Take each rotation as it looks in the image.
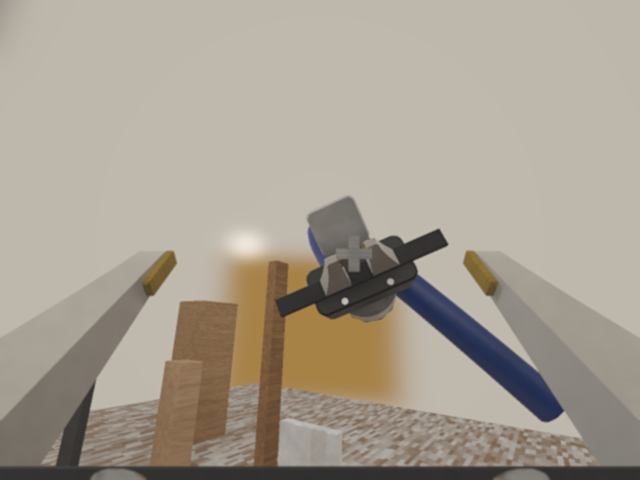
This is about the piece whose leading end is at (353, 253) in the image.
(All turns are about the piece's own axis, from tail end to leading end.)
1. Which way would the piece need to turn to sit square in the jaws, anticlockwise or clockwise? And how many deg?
Anticlockwise, 24°
